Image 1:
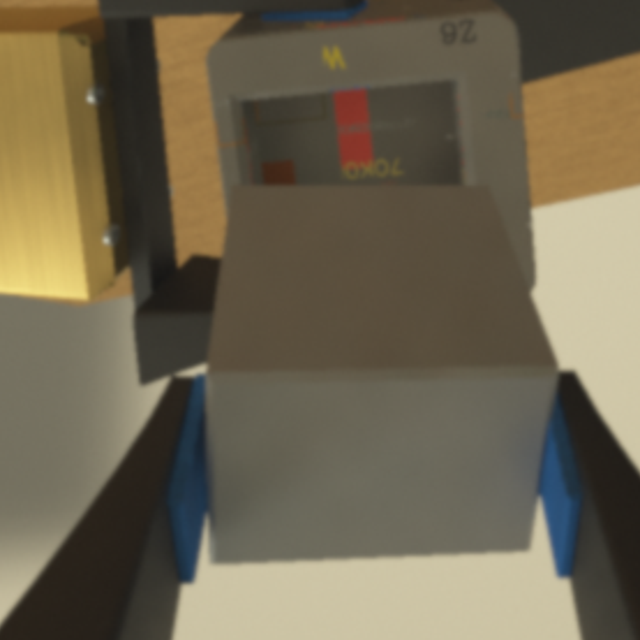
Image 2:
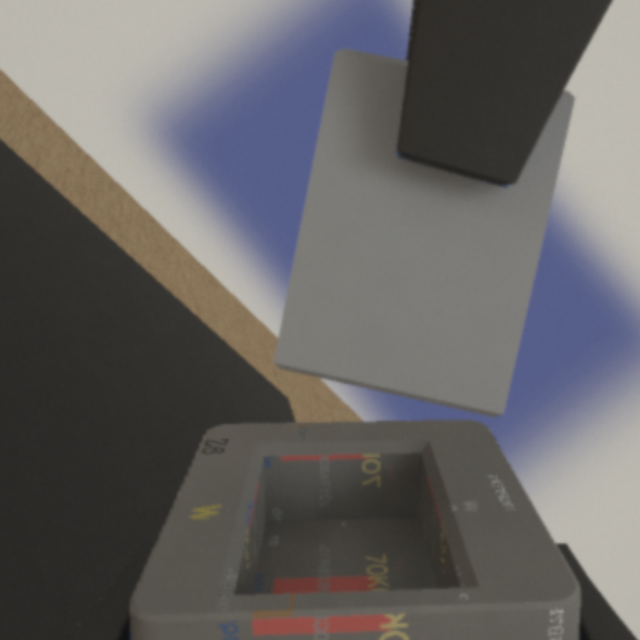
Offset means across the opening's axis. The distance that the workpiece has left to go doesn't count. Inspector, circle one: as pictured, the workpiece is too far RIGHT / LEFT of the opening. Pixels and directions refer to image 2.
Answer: Right
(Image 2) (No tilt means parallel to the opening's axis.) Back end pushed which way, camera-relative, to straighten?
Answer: Toward the camera.
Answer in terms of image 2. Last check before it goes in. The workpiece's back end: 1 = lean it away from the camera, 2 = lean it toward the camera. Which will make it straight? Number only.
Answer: 2
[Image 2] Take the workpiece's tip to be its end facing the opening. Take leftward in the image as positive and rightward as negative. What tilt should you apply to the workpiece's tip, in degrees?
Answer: -11.6°
